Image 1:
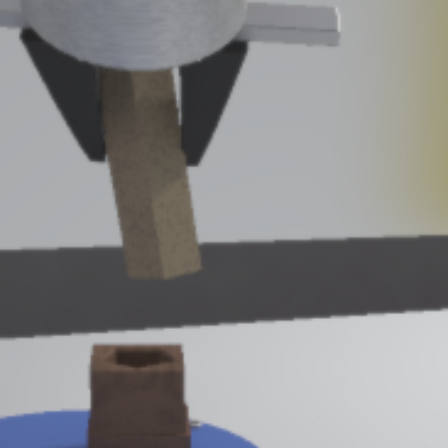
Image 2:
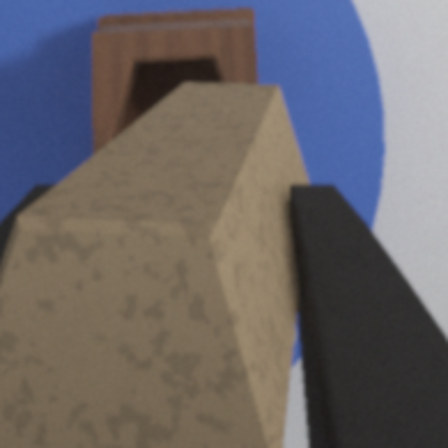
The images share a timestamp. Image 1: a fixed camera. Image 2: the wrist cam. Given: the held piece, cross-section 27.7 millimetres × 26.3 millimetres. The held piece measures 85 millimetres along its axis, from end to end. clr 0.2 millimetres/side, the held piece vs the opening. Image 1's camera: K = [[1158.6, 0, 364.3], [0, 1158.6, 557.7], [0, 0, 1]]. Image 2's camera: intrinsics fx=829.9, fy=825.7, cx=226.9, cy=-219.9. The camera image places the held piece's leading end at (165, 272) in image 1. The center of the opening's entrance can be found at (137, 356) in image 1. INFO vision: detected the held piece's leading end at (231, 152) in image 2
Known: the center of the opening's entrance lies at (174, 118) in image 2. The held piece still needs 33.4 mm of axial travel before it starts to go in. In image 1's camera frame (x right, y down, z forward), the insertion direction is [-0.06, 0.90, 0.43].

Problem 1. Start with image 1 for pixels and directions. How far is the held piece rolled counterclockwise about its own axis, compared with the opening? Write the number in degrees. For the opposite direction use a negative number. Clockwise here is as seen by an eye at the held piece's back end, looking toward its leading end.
-3
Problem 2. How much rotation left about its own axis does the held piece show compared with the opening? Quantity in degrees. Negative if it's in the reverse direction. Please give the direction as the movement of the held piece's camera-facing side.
3
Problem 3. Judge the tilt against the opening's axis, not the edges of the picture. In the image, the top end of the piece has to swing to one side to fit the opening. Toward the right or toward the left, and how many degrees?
Toward the right, 8°
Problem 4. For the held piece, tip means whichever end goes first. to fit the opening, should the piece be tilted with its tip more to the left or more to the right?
left
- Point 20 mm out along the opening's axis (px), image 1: (136, 306)
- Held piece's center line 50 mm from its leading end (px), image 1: (143, 134)
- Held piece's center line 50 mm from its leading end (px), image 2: (183, 243)
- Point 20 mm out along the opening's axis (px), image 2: (170, 136)
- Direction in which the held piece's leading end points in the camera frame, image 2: [0.12, 0.22, 0.97]
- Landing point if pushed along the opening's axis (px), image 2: (227, 118)
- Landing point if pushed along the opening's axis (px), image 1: (167, 357)
